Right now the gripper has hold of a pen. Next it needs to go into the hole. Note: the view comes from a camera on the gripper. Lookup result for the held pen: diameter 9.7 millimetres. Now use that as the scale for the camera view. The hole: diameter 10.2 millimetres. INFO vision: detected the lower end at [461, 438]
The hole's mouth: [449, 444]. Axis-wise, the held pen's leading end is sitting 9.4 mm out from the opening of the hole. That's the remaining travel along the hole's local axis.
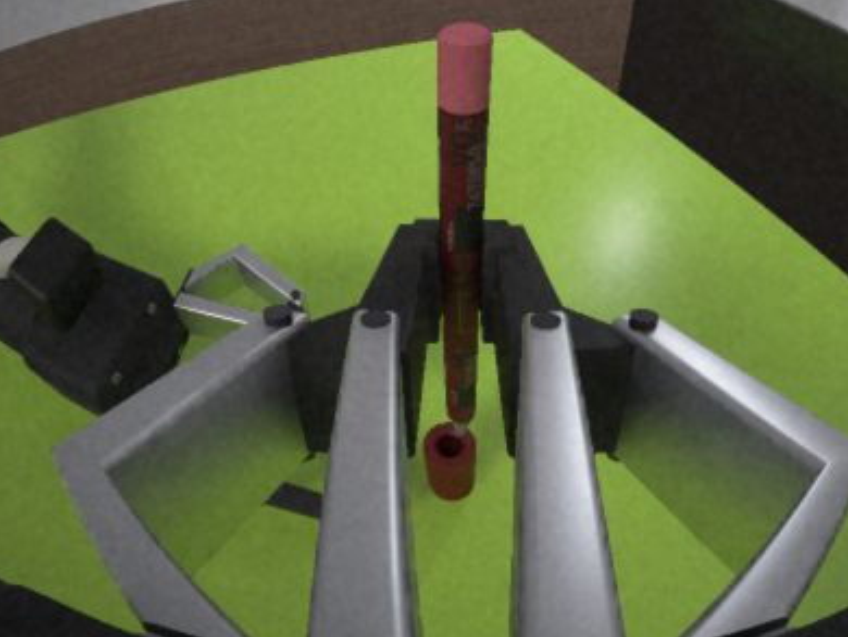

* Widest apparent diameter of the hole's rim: 27 px
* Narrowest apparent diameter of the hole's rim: 23 px
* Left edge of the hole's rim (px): [436, 444]
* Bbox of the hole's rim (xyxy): [436, 433, 462, 456]
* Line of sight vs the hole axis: 25 deg
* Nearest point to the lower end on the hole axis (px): [448, 434]
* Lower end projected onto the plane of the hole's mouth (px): [461, 448]
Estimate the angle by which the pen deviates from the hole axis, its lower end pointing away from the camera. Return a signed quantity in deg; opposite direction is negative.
0
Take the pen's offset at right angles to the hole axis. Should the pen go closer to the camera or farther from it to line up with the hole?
Farther
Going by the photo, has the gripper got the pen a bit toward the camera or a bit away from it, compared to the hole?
A bit toward the camera, 2 mm.
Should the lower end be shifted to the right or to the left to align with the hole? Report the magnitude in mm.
Left, 5 mm
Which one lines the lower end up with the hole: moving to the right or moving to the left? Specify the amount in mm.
Left, 5 mm
